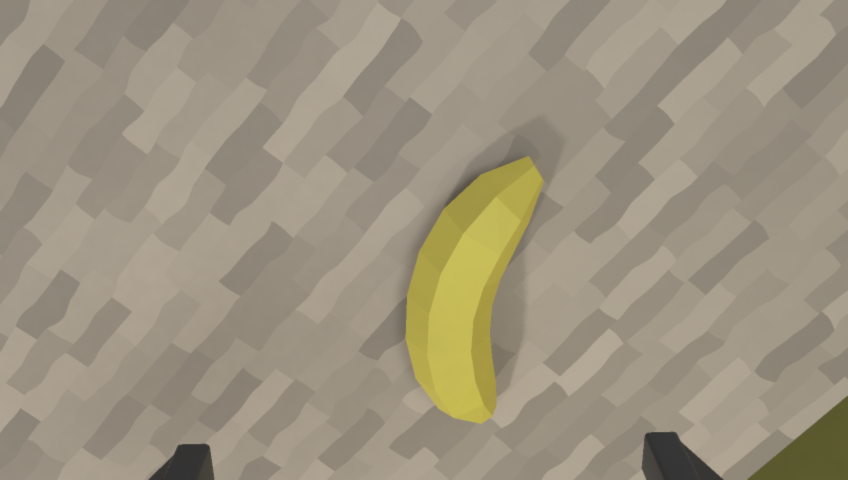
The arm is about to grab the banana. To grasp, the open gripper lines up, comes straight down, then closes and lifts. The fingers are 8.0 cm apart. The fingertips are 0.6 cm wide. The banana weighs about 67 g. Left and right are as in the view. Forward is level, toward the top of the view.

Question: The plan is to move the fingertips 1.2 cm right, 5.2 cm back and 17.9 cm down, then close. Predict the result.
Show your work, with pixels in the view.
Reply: Open fingertips: (351, 296) and (546, 291)
Their height above the table: 0.5 cm
Way in: clear.
The fingers overlap it by 2.5 cm from their tips.
Width at the pads: 3.5 cm
Once gripped, the pads press on it about 10° from head-on.
Weight: about 67 g
Center of mass: (463, 301), 0.3 cm horizontally from the middle of where it's gripped
The pads can hold that.
Answer: It's held firmly, and lifts cleanly.
